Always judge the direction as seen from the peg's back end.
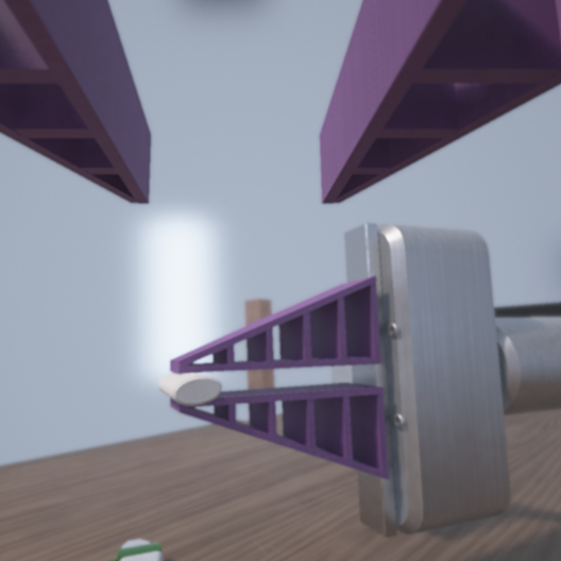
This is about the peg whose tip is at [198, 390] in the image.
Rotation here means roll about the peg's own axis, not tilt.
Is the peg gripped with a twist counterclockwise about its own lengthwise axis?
no

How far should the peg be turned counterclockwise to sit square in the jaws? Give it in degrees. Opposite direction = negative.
+7.0
